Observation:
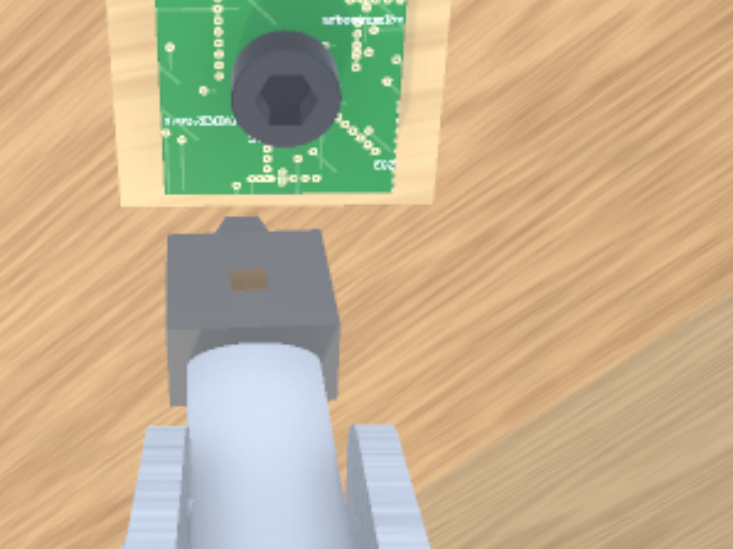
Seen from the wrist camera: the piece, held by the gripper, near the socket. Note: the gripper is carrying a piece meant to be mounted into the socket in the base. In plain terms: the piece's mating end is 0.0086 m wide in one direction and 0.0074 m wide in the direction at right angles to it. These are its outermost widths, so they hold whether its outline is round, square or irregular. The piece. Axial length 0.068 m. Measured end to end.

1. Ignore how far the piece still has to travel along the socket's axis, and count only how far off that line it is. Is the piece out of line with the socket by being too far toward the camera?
No
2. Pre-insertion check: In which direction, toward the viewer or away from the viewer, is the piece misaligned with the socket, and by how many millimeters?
Away from the viewer, 6.5 mm
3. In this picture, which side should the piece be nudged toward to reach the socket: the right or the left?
It should be nudged toward the right.
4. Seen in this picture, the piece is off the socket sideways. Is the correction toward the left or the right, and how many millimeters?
Toward the right, 6.9 mm
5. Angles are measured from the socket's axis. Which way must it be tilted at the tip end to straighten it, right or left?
right
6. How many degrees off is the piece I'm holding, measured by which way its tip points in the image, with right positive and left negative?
-3°
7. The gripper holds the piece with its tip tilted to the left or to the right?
The tip is tilted to the left.
